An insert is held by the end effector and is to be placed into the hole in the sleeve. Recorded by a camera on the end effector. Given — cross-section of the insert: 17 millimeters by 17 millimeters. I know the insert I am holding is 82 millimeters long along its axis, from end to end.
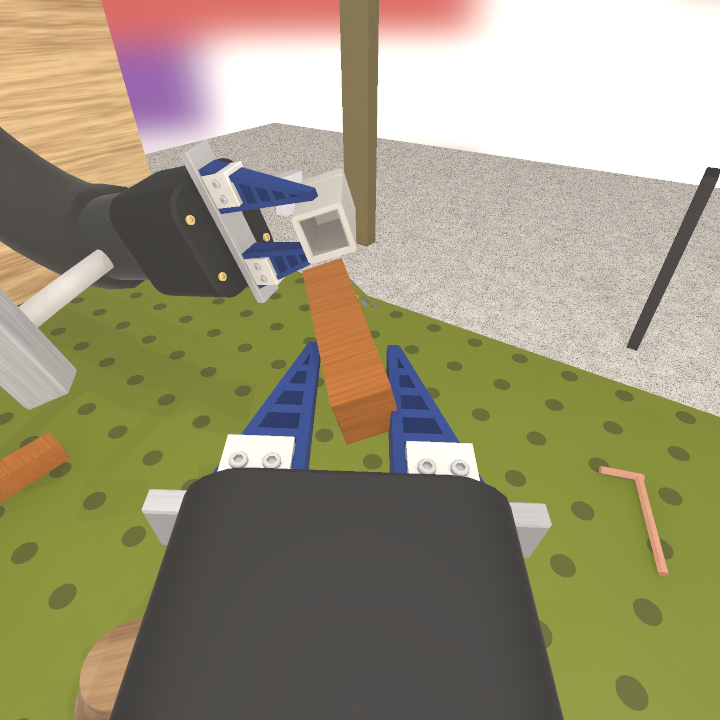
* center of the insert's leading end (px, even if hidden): [327, 281]
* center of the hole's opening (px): [324, 234]
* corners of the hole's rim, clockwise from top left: [299, 222], [336, 210], [349, 246], [313, 257]
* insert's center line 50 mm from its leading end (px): [348, 350]
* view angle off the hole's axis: 24°
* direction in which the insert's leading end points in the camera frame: [-0.19, -0.61, 0.77]
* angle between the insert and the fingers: 13°
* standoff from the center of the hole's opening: 29.8 mm
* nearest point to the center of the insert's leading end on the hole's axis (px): [321, 265]

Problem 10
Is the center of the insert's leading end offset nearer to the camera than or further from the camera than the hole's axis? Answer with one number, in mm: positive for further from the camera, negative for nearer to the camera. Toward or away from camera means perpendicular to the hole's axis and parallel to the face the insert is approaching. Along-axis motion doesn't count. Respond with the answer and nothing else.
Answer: 7.2

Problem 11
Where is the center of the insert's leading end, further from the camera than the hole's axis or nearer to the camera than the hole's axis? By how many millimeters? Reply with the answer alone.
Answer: further, 7.2 mm

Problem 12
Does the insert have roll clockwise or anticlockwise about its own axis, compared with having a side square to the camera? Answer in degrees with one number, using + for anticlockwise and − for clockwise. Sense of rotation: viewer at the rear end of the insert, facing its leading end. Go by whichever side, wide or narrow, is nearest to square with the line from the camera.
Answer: 2

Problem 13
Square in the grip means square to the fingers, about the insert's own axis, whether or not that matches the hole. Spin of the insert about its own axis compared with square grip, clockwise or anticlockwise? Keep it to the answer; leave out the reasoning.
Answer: anticlockwise

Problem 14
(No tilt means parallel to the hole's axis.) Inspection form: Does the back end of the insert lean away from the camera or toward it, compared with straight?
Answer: The back end leans 3° toward the camera.

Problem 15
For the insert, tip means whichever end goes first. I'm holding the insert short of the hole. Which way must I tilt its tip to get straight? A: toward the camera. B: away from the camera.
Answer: A
